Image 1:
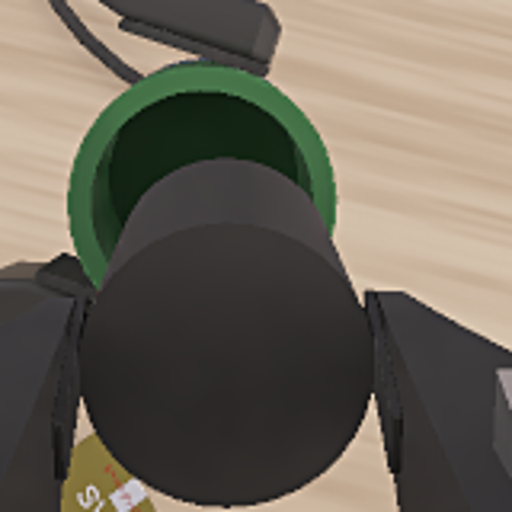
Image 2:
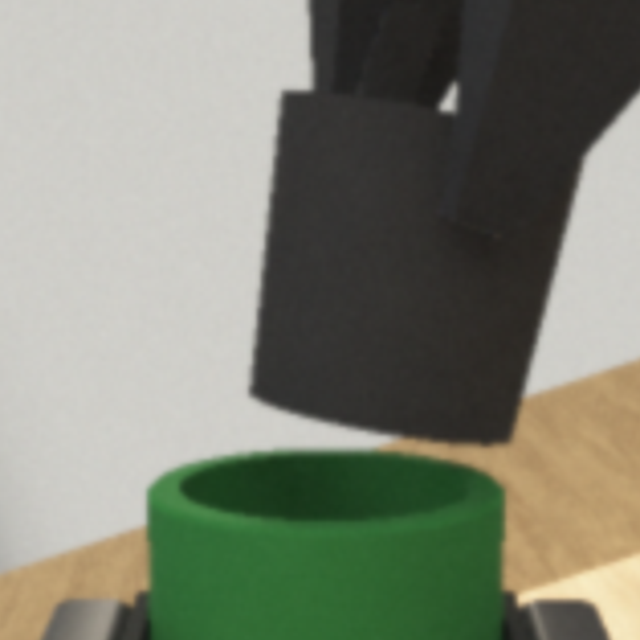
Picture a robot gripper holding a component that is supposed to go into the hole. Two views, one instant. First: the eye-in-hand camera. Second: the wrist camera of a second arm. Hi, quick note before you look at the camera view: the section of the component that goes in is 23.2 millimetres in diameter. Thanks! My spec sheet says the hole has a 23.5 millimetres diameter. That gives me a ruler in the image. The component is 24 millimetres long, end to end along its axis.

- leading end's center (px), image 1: [225, 263]
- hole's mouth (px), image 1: [202, 202]
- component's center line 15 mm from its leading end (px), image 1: [226, 323]
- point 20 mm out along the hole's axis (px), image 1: [201, 232]
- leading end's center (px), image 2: [380, 415]
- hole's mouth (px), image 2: [326, 484]
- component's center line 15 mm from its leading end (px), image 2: [413, 230]
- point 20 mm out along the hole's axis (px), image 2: [326, 229]
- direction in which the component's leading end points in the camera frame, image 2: [-0.17, 0.97, 0.17]
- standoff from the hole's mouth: 4.8 mm
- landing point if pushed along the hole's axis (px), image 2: [379, 473]
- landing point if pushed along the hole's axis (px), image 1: [224, 254]
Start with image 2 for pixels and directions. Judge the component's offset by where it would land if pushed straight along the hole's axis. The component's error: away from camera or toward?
Away from the camera.
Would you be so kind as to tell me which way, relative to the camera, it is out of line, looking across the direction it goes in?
Away from the camera
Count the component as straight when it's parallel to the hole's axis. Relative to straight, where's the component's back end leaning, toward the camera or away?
It's leaning away from the camera.
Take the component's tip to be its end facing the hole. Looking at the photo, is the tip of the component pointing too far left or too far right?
It's pointing too far left.
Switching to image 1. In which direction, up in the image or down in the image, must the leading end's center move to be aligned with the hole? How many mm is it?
5.4 mm up
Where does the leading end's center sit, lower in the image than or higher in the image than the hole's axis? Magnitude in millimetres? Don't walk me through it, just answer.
5.4 mm lower
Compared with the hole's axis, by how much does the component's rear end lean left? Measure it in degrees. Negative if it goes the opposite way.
0
